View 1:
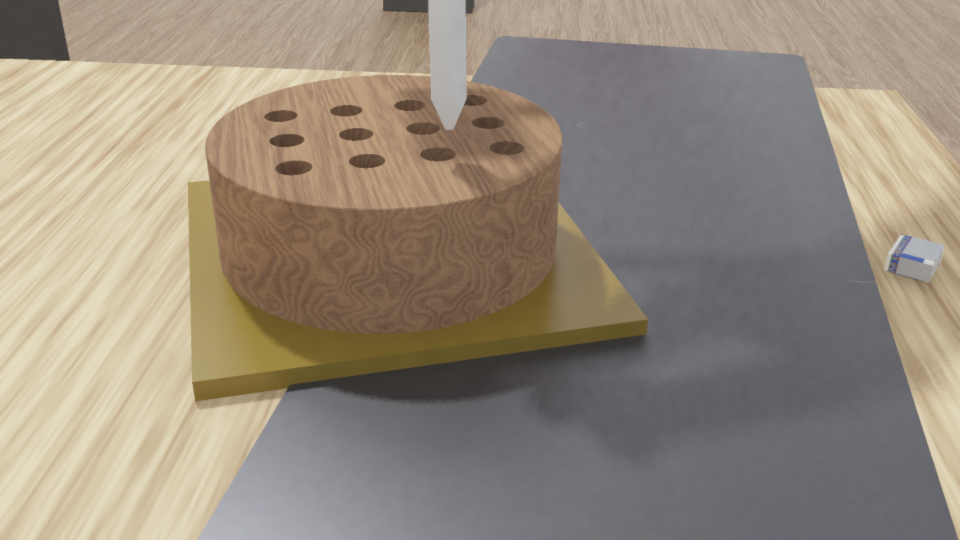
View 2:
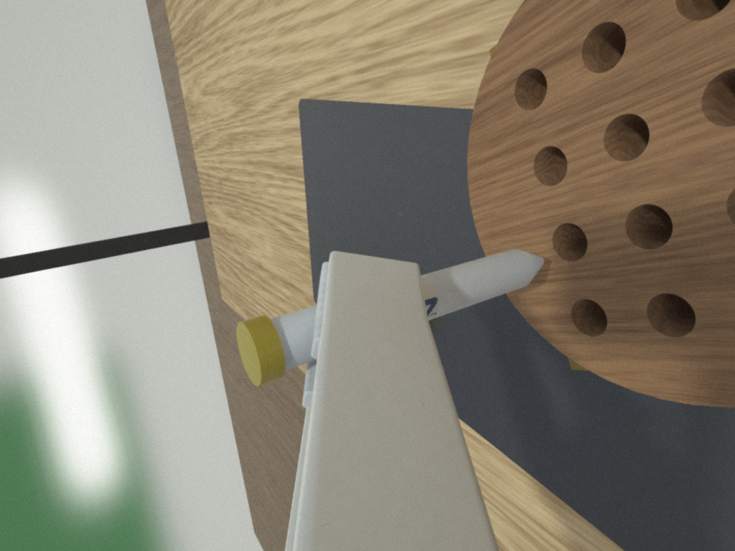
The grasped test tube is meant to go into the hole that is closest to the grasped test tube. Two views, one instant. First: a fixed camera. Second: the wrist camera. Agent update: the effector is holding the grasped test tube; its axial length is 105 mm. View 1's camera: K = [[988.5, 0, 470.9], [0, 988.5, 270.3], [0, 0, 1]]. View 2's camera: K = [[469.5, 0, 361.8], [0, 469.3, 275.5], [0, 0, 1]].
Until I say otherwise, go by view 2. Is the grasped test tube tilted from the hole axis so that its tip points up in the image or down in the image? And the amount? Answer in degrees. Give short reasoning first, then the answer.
Tip at [540, 260]
50 mm back along its center line: [428, 296]
If it were straight, that would be at [427, 298]
The difference has a component of 1.7 px up in the image
At about 3.43 px/mm, that's 1.7 / 3.43 = 0.5 mm
Its tail end leans asin(0.5 / 50) = 1° that way, so its tip points down in the image
Final answer: 1 degree down
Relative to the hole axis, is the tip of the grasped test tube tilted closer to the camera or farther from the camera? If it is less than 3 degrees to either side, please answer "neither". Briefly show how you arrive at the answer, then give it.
If it were straight, the grasped test tube would be seen about 41° from end-on
It's seen about 40° from end-on
Its tail end leans 41 - 40 = 1° closer to the camera, so its tip points farther from the camera
Final answer: neither
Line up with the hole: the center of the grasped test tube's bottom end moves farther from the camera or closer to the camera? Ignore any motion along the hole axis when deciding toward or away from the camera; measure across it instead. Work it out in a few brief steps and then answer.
View 2: tip at [540, 260], hole at [569, 242]
View 1: tip at [449, 128], hole at [438, 154]
Let g be the gap along the axis, d the offset away from view 2's camera, and s the offset downward in view 2
s ≈ 3.0 mm
In view 2 it looks 10.6 mm out along the axis: 0.61 g + 0.8 d - 0.01 s = 10.6
In view 1 it looks 9.6 mm out along the axis: 0.92 g - 0.37 d + 0.13 s = 9.6
Solving: g = 11.8 mm, d = 4.3 mm
Final answer: closer
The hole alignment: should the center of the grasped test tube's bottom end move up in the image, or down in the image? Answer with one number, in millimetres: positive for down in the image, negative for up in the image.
-3.0
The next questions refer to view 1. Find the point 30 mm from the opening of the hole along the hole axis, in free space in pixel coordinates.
[437, 78]
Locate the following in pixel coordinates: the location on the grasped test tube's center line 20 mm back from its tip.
[448, 76]
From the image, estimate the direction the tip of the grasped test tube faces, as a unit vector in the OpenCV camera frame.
[0.01, 0.87, 0.49]
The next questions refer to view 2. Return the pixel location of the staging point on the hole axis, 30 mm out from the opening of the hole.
[509, 261]
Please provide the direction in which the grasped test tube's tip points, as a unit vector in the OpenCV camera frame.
[0.84, -0.22, 0.49]
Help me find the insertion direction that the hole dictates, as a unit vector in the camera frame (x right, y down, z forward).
[0.84, -0.24, 0.48]
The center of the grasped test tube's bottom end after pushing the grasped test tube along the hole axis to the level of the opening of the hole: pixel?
[561, 253]
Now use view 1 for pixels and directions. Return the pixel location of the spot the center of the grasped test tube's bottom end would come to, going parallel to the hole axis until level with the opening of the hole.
[449, 157]
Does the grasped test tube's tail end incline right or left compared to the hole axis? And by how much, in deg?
1 degree left
